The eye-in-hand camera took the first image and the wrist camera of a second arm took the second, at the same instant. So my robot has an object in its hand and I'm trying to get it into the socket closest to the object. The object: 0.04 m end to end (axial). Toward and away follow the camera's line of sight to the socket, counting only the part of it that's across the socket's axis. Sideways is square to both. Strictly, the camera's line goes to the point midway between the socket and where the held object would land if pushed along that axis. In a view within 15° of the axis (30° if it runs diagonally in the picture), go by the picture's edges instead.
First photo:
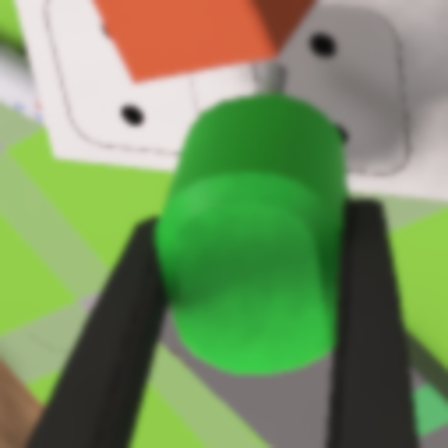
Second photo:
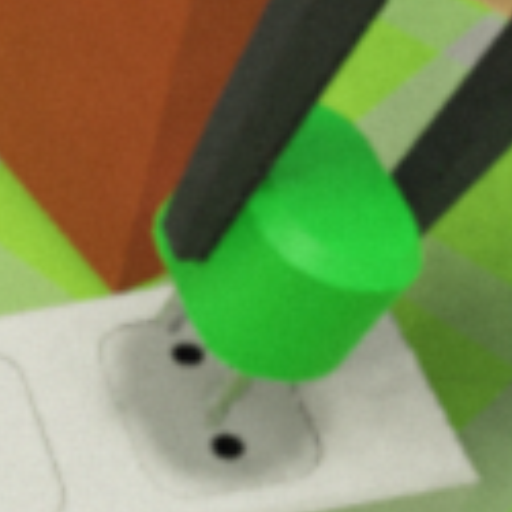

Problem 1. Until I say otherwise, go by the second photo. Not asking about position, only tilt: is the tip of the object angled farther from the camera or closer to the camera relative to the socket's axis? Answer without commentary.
Closer
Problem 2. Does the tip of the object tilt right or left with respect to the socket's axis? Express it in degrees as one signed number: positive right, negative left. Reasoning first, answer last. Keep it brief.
Tip at (185, 371)
30 mm back along its center line: (288, 231)
If it were straight, that would be at (231, 235)
The difference has a component of 53.3 px right
At about 7.46 px/mm, that's 53.3 / 7.46 = 7.1 mm
Its tail end leans asin(7.1 / 30) = 14° that way, so its tip points left
Final answer: -14
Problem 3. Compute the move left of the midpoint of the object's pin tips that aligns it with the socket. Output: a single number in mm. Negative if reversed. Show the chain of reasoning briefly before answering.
Tip at (185, 371), socket at (207, 399)
Gap along the axis ≈ 8.7 mm
Pushed straight in, it lands at (173, 405)
Its miss has a component of 29.4 px left
Scale that way ≈ 6.45 px/mm
Offset = 29.4 / 6.45 = 4.6 mm
Final answer: -4.6
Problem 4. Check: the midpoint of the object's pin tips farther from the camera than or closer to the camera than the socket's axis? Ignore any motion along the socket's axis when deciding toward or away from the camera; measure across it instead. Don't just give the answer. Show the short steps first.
The second photo: tip at (185, 371), socket at (207, 399)
The first photo: tip at (281, 117), socket at (328, 91)
Let g be the gap along the axis, d the offset away from the second photo's camera, and s the offset to the right in the second photo
s ≈ -4.6 mm
In the second photo it looks 3.2 mm out along the axis: 0.64 g + 0.77 d + 0.01 s = 3.2
In the first photo it looks 7.8 mm out along the axis: 0.65 g - 0.76 d + 0.02 s = 7.8
Solving: g = 8.7 mm, d = -3.0 mm
Final answer: Closer
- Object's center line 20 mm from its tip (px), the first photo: (268, 194)
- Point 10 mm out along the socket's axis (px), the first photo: (308, 124)
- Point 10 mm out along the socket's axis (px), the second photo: (221, 360)
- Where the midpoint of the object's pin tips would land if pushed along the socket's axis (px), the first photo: (300, 88)
